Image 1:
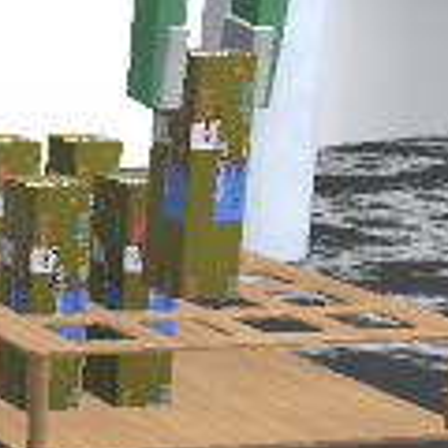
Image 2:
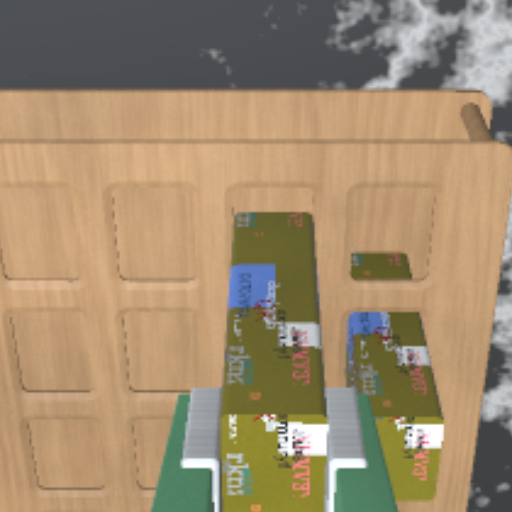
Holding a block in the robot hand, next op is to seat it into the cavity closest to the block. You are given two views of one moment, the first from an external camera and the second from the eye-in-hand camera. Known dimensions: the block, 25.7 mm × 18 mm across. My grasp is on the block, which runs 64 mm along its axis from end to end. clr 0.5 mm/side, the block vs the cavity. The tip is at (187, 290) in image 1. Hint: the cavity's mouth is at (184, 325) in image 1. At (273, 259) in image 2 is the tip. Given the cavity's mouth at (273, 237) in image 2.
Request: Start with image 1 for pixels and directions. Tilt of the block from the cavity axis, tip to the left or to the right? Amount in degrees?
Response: 0.2° left
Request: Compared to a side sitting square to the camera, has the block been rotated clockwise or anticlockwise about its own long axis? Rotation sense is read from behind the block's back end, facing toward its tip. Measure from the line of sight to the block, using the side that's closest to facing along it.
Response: Anticlockwise
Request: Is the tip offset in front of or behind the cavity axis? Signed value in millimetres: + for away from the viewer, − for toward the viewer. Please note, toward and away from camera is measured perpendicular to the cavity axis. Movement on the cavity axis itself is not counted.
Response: -0.2
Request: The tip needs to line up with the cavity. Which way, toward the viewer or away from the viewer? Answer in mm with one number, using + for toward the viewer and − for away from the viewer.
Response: -0.2
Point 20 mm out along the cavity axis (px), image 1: (190, 253)
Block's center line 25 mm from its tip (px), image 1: (195, 199)
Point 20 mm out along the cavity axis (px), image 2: (273, 286)
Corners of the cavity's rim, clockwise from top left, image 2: (232, 189), (314, 189), (311, 283), (234, 283)
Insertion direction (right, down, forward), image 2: [0.00, -0.49, 0.87]
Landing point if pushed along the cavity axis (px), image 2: (273, 236)
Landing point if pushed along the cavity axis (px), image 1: (185, 325)
